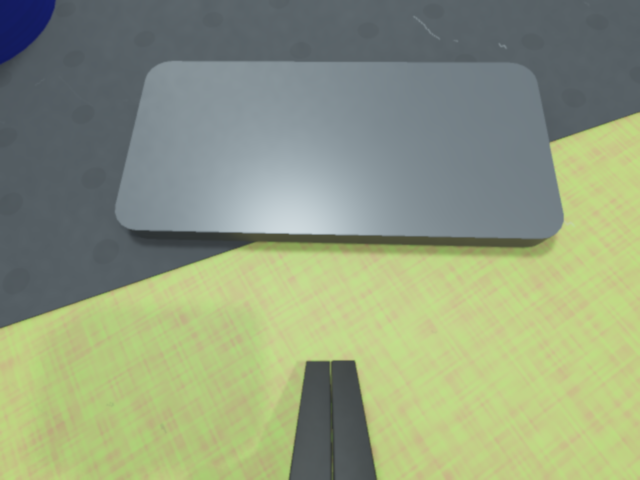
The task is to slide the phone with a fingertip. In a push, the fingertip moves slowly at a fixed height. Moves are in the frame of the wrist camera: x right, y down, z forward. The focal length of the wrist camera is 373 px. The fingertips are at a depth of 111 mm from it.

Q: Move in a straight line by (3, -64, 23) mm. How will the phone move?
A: It slides along with almost no turn.

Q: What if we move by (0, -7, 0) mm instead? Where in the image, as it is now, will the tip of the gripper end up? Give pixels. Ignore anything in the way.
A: (330, 357)

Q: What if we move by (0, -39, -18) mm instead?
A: (333, 251)
